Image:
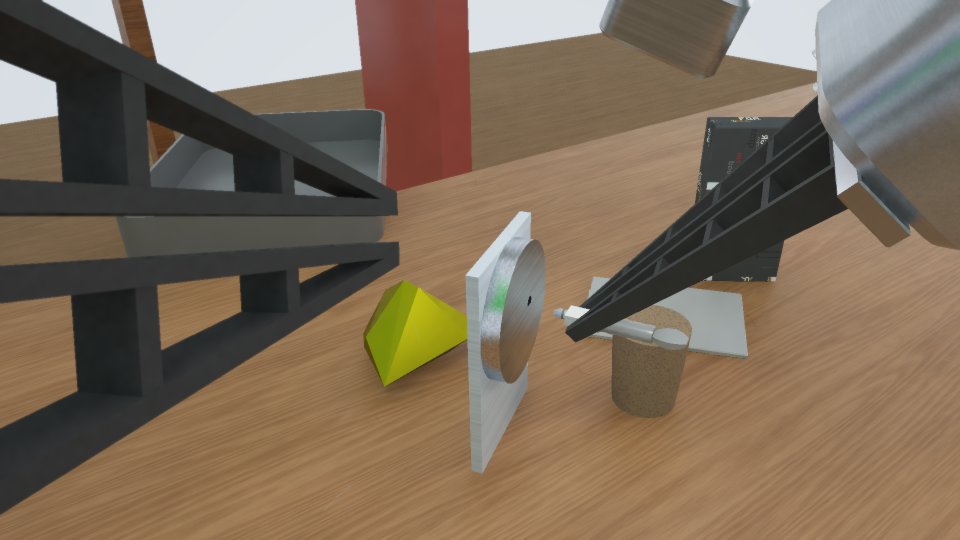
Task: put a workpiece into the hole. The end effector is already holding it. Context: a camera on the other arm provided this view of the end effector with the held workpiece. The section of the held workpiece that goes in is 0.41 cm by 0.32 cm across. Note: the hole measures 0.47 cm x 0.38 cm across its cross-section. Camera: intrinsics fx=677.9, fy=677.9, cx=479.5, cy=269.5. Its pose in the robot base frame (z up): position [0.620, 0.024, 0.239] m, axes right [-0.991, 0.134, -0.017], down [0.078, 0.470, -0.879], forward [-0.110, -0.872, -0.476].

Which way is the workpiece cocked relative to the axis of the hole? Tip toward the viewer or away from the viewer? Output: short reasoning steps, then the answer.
If it were straight, the workpiece would be seen about 77° from end-on
It's seen about 71° from end-on
Its tail end leans 77 - 71 = 6° toward the viewer, so its tip points away from the viewer
Answer: away

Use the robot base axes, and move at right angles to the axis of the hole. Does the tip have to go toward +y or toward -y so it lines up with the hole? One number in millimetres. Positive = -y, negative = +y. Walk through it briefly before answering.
Move toward the bottom of the picture ≈ -2.3 mm, along [0.26, 0.47, -0.84]
Move away from the viewer ≈ 1.8 mm, along [-0.41, -0.73, -0.54]
y: -2.3 × 0.47 + 1.8 × -0.73 = -2.4 mm
Answer: 2.4

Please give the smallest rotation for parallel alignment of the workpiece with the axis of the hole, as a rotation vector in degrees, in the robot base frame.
[-1, -1, 7]

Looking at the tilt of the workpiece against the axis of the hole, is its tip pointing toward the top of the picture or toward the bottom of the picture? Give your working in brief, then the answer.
Tip at (553, 311)
50 mm back along its center line: (678, 340)
If it were straight, that would be at (680, 335)
The difference has a component of 5.0 px toward the bottom of the picture
At about 2.65 px/mm, that's 5.0 / 2.65 = 1.9 mm
Its tail end leans asin(1.9 / 50) = 2° that way, so its tip points toward the top of the picture
Answer: up

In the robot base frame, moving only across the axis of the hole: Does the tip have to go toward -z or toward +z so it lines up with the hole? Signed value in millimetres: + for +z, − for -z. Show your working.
Move toward the bottom of the picture ≈ -2.3 mm, along [0.26, 0.47, -0.84]
Move away from the viewer ≈ 1.8 mm, along [-0.41, -0.73, -0.54]
z: -2.3 × -0.84 + 1.8 × -0.54 = 1.0 mm
Answer: 1.0

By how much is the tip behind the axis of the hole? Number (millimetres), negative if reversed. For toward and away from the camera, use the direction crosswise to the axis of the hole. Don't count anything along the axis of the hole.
-1.8

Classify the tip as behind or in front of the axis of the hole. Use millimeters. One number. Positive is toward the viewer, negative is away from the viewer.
1.8

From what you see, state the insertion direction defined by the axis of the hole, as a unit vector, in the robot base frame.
[0.87, -0.49, 0.00]

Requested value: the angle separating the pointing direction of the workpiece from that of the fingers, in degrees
47 degrees

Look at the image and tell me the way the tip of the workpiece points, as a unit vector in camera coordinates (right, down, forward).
[-0.88, -0.19, 0.44]

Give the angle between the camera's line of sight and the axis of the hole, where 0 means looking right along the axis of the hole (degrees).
75 degrees

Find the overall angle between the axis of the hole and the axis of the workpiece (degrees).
7 degrees
